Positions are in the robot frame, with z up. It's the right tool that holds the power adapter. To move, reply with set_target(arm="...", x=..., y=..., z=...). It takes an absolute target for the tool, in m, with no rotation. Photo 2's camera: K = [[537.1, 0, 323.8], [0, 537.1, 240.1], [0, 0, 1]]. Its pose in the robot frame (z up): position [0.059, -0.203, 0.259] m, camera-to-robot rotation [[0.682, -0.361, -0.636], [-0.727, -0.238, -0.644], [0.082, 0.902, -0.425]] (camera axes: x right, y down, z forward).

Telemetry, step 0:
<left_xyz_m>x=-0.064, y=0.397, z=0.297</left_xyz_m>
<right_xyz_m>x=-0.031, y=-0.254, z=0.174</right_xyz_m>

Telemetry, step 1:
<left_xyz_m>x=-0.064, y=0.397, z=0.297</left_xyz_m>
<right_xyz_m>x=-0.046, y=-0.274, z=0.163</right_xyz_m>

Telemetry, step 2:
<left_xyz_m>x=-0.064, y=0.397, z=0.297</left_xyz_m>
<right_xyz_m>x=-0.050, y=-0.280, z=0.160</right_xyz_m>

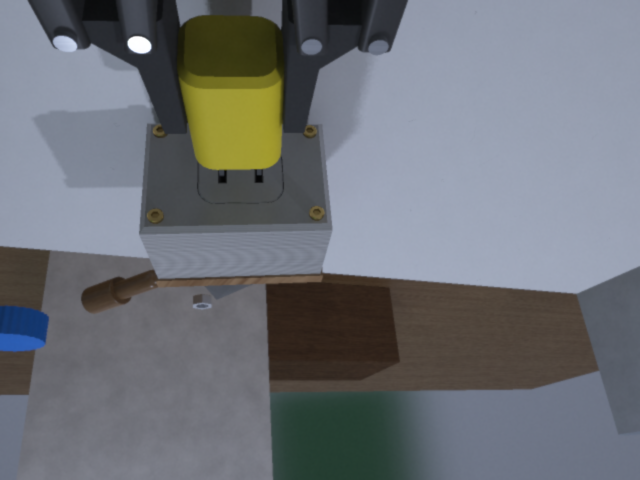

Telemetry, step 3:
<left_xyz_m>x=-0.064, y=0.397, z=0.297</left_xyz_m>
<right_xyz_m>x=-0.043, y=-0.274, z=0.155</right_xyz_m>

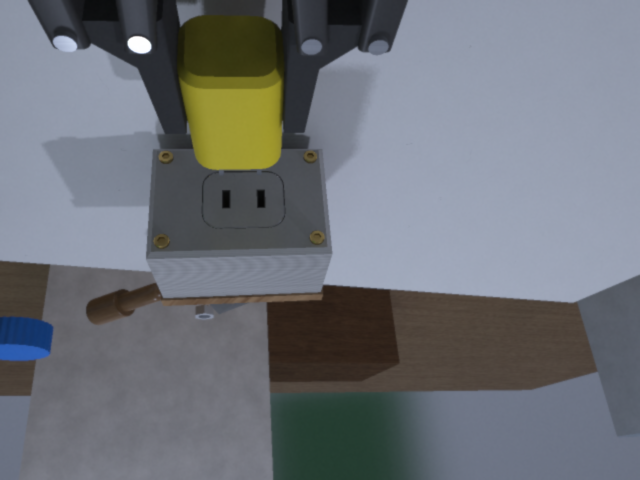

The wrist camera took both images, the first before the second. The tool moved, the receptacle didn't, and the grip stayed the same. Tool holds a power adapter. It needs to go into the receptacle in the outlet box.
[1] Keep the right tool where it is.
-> set_target(arm="right", x=-0.043, y=-0.274, z=0.155)
